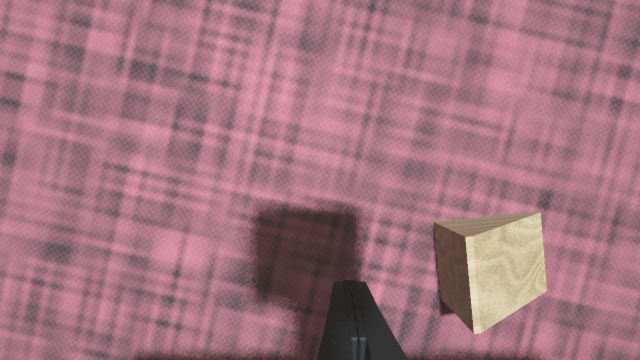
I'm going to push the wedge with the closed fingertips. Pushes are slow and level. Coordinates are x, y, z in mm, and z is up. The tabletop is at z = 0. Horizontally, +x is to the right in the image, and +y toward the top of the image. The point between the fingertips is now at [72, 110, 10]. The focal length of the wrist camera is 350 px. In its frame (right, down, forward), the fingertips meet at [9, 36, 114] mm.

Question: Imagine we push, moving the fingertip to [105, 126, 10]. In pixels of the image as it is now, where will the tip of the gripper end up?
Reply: [453, 242]

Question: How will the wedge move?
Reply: It slides, and turns clockwise by about 10° (seen from above).

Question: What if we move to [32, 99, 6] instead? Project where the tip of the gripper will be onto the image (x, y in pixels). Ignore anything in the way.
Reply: [230, 318]

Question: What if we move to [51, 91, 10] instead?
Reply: [285, 348]

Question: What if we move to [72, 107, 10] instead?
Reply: [348, 300]
